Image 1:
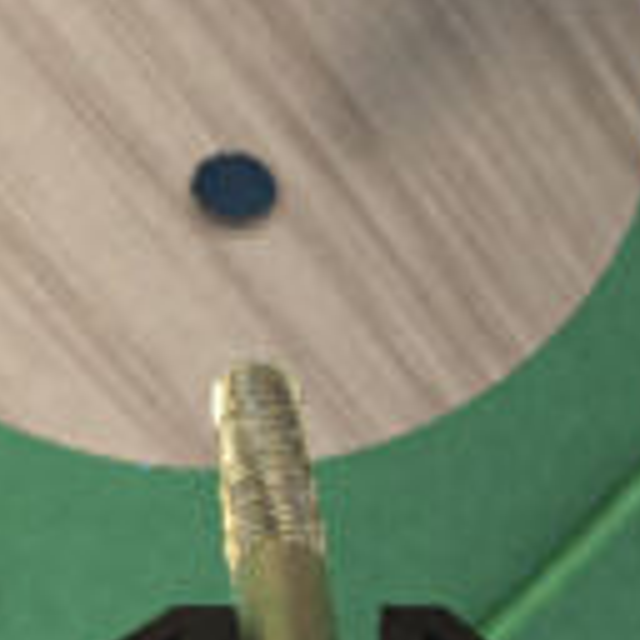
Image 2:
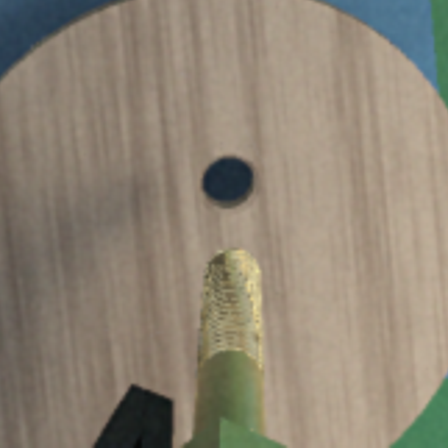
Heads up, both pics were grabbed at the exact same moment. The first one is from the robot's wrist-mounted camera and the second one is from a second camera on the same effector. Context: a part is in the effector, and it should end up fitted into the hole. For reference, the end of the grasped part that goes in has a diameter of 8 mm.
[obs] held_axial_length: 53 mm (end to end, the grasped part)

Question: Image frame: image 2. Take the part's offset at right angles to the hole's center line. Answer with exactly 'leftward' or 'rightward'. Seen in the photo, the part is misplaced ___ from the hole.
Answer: leftward
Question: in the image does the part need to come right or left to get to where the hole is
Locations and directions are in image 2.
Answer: right
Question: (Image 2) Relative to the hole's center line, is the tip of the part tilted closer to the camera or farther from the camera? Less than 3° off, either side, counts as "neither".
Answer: farther
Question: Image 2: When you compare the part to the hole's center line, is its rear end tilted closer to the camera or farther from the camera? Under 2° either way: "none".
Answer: closer
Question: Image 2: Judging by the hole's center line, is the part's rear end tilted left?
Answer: yes
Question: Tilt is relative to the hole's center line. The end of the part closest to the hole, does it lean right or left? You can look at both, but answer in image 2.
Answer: It leans right.
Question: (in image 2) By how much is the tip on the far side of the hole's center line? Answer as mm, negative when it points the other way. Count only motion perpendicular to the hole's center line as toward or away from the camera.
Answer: -4.6
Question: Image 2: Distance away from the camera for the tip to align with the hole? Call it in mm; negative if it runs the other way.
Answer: 4.6
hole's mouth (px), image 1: [233, 194]
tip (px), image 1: [257, 394]
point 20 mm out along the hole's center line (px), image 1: [216, 290]
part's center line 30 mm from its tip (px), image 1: [283, 603]
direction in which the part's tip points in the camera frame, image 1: [-0.14, -0.57, 0.81]
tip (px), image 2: [231, 274]
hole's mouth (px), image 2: [228, 185]
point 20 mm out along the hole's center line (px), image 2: [243, 243]
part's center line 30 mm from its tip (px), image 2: [229, 399]
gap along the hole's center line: 35.7 mm
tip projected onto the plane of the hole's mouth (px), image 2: [208, 164]
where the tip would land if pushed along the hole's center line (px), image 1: [281, 209]
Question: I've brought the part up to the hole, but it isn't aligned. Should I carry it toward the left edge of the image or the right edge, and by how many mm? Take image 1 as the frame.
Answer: The left edge, 5.2 mm
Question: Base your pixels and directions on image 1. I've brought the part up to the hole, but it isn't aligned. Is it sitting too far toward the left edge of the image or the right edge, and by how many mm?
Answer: The right edge, 5.2 mm
